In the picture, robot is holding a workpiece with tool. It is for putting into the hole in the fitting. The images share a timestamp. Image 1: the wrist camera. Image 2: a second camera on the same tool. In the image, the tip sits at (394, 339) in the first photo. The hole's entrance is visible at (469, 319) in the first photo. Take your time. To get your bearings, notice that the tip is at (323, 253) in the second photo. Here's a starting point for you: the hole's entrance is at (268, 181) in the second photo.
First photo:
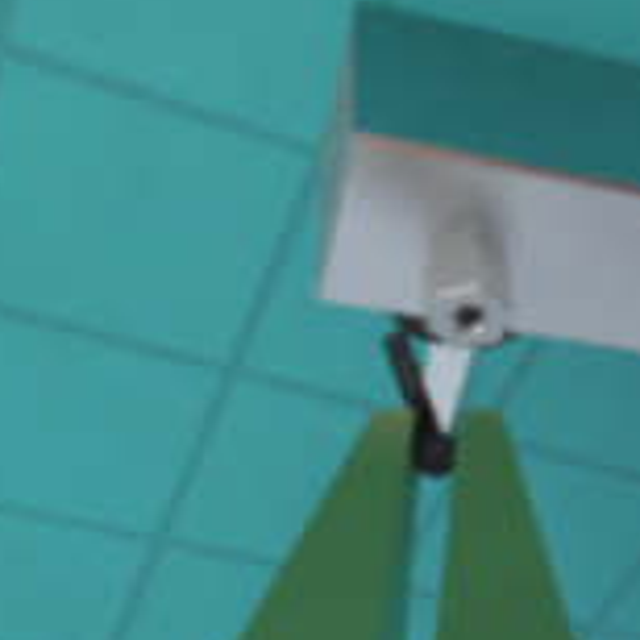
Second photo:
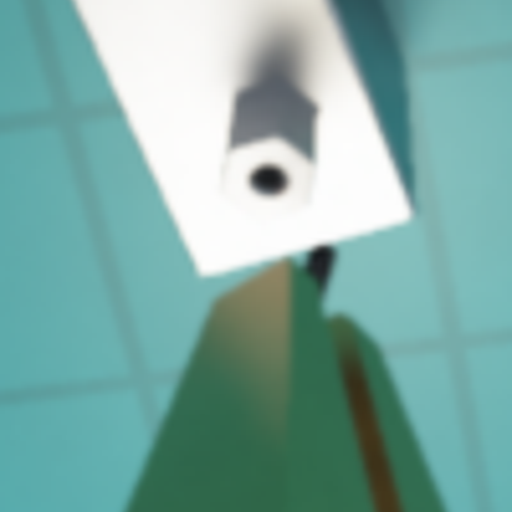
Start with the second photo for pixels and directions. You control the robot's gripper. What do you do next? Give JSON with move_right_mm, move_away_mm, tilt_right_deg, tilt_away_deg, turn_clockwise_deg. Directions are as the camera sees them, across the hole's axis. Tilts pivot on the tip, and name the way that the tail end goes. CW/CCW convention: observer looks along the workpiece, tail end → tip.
{"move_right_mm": -5.9, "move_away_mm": -6.7, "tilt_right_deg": 8, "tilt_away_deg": 10, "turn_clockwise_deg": 0}
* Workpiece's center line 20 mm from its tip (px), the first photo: (439, 457)
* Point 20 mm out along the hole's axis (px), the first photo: (480, 439)
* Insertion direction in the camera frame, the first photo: [-0.12, -0.66, 0.74]
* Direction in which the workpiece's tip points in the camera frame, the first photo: [-0.34, -0.63, 0.70]
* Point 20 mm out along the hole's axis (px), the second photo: (257, 308)
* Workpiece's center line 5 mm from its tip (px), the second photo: (315, 275)
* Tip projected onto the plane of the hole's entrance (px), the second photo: (323, 240)
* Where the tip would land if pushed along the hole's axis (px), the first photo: (394, 327)
